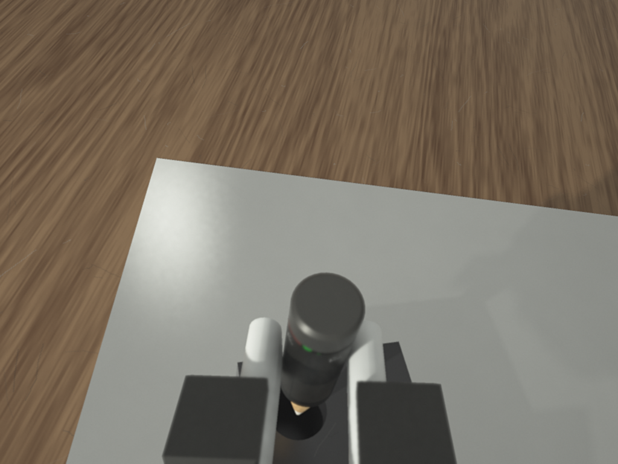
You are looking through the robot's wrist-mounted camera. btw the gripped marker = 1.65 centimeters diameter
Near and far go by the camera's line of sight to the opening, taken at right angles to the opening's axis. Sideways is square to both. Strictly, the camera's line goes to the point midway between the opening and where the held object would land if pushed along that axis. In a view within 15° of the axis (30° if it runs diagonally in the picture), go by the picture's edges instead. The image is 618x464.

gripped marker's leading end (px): (298, 412)
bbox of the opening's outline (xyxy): [268, 380, 326, 440]
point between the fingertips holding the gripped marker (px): (315, 343)
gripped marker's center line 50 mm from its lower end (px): (311, 364)
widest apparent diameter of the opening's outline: 60 px
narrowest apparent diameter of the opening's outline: 58 px
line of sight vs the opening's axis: 19.6°
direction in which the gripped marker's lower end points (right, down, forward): [-0.09, 0.56, 0.83]
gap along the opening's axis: 1.6 mm
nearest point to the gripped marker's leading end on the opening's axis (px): (298, 407)
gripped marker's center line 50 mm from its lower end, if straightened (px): (321, 355)
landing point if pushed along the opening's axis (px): (297, 413)
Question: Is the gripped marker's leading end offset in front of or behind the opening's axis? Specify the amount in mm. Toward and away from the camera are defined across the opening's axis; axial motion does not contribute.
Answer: in front, 1.5 mm
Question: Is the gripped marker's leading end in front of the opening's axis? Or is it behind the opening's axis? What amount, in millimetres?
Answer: in front, 1.5 mm
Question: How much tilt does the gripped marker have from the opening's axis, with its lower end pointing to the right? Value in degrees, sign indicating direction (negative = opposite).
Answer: 1.9
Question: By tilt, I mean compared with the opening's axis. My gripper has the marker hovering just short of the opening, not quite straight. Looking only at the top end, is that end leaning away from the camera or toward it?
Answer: Toward the camera.
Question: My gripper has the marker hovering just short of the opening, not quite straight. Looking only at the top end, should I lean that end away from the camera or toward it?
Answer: Away from the camera.
